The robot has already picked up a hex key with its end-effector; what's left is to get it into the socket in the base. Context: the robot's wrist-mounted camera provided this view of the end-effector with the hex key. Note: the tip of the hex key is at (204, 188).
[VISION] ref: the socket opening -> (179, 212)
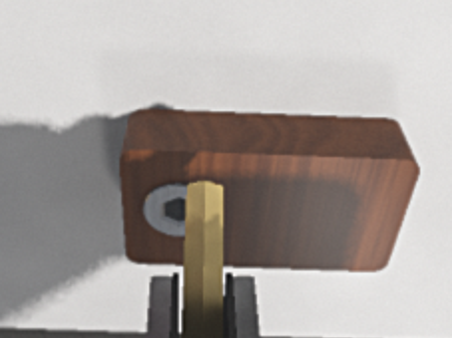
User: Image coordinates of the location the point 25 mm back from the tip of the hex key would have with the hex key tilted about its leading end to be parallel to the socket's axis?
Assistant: (202, 293)
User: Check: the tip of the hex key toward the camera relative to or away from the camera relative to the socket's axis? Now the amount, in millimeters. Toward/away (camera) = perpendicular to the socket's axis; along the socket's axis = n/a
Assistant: toward, 23 mm
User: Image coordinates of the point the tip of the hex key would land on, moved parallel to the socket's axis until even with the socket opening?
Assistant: (206, 141)
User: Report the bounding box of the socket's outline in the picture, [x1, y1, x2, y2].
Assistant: [163, 200, 195, 223]
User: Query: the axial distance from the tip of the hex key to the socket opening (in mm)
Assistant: 15 mm
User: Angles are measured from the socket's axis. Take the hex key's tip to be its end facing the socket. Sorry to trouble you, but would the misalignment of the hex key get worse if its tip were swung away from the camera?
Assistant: No
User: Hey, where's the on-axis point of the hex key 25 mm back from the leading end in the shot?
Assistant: (202, 315)
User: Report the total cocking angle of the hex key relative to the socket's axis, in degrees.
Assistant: 19°
